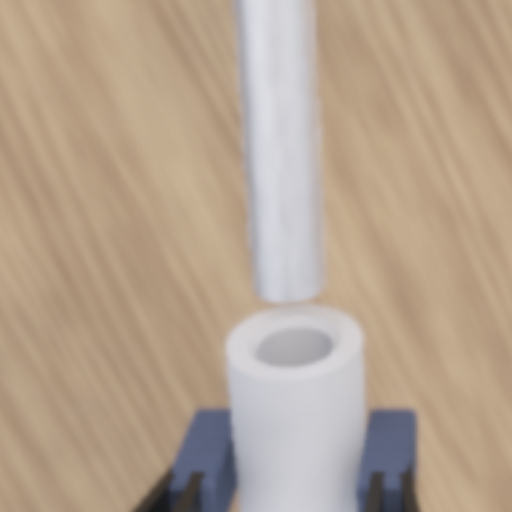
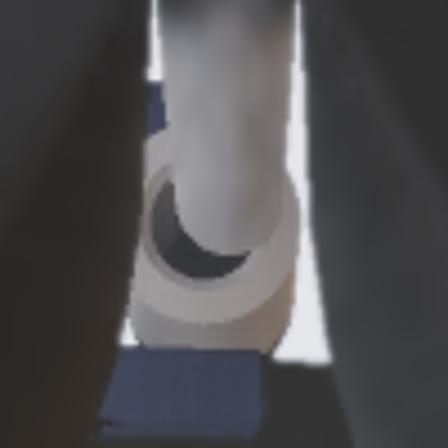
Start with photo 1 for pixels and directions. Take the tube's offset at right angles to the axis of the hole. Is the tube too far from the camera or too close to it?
Too far from the camera, by 2.1 mm.
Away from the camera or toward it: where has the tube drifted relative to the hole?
Away from it
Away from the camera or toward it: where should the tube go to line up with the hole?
Toward it
